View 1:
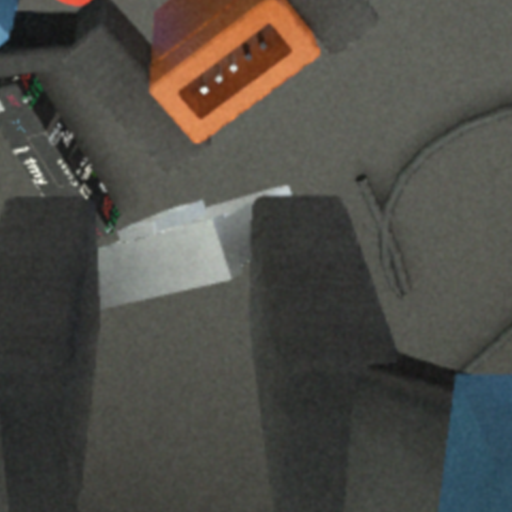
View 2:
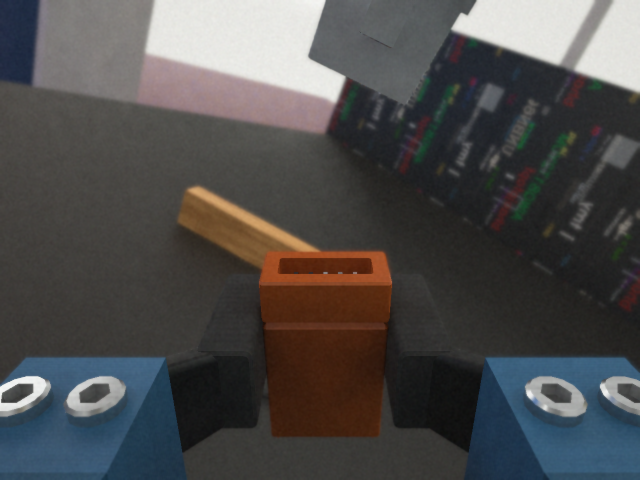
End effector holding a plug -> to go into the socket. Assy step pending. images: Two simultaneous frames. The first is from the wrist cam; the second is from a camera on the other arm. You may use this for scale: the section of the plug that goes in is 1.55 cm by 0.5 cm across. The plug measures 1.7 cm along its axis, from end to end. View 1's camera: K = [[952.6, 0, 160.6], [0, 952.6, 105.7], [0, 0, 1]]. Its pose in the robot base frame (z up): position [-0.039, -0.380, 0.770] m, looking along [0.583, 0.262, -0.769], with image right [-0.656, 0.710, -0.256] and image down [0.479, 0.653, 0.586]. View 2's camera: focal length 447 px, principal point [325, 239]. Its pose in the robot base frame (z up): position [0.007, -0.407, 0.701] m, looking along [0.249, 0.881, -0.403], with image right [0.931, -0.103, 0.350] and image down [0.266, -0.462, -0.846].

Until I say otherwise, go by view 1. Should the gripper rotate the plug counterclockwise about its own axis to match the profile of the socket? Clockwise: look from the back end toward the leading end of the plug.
yes

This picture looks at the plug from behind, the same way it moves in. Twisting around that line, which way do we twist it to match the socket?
Counterclockwise.

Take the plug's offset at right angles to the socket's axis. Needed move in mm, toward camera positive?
5.7 mm

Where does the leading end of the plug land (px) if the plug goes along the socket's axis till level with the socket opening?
[221, 113]

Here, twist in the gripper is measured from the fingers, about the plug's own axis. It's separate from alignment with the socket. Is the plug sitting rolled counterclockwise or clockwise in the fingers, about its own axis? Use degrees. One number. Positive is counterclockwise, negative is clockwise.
22

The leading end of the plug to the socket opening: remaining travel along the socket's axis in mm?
30.1 mm

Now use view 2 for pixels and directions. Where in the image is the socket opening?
[325, 265]

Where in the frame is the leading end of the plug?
[360, 73]

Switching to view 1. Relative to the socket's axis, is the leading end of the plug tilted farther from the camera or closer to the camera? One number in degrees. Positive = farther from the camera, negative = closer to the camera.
18

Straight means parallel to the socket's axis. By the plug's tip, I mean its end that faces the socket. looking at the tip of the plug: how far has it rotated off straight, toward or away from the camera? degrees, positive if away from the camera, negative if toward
+18°

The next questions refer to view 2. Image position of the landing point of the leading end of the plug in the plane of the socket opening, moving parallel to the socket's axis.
[354, 255]

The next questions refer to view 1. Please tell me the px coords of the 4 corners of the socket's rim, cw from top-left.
[175, 92], [269, 21], [293, 51], [200, 120]

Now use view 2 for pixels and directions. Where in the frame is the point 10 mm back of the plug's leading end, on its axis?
[389, 9]

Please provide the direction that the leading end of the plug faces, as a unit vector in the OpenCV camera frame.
[-0.30, 0.50, 0.81]

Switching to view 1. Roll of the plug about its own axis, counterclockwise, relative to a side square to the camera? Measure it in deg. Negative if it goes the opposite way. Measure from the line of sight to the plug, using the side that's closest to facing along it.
-10

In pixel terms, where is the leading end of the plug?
[234, 223]

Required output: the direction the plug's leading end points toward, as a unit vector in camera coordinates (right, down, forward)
[0.55, -0.14, 0.83]

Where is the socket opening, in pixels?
[234, 72]

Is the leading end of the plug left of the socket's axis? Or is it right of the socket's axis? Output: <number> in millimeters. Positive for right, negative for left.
-2.6

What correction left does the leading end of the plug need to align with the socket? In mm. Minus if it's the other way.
-2.6

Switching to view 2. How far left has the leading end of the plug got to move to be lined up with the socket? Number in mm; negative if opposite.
4.9

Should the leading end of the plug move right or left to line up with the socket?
left
